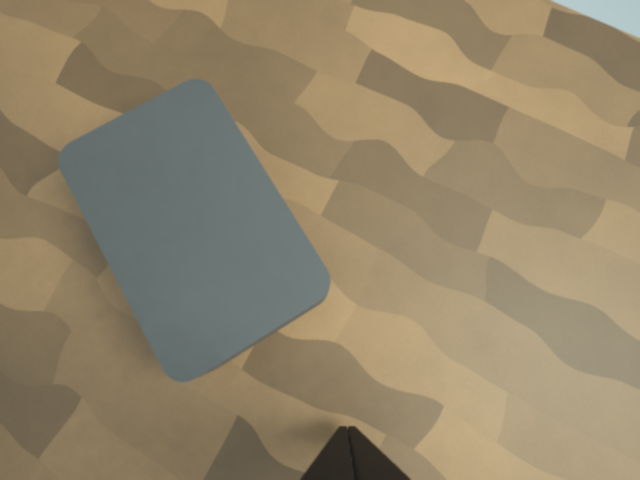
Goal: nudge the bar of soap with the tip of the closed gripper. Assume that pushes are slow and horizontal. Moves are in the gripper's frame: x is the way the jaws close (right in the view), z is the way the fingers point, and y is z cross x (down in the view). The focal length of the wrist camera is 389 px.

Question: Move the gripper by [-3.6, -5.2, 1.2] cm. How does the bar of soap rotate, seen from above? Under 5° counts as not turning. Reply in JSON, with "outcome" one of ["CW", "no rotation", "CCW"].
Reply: {"outcome": "no rotation"}

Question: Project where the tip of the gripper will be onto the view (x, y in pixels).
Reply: [246, 275]

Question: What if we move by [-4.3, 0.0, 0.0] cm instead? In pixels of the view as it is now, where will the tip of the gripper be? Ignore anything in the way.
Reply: [215, 438]
